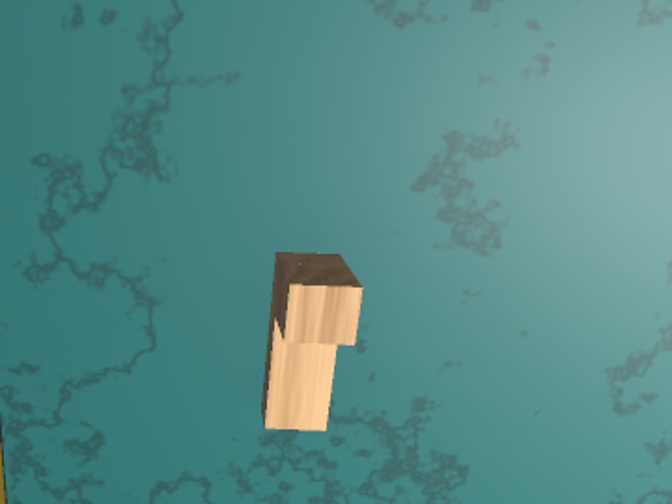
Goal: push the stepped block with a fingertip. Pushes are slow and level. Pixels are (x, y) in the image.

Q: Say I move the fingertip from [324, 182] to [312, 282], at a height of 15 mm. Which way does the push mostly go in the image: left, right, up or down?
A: down

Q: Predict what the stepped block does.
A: It slides along with almost no turn.
